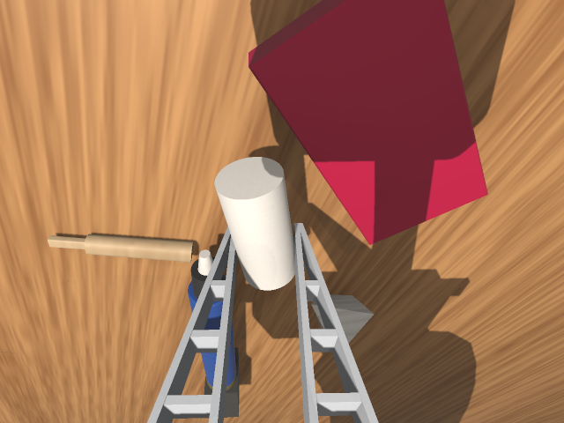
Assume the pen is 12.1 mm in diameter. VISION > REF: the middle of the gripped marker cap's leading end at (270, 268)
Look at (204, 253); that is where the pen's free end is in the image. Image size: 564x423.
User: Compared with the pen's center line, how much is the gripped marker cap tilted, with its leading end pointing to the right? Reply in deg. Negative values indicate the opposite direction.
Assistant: 10.7
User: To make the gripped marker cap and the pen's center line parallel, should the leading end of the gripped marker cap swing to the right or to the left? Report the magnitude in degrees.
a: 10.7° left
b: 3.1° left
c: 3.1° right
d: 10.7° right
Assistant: a
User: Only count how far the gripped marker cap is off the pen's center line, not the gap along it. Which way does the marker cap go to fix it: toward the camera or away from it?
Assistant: Away from the camera, 12 mm.
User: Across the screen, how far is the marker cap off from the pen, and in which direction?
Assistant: 21 mm to the right
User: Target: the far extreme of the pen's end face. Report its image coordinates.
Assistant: (204, 249)
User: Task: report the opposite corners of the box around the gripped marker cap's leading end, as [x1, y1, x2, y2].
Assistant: [243, 247, 296, 290]
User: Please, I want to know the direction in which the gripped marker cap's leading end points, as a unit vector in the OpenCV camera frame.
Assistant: [0.12, 0.73, 0.68]
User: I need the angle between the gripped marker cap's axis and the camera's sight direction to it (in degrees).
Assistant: 38.3°
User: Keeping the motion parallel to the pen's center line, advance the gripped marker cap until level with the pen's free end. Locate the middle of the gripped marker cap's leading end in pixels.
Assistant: (269, 278)
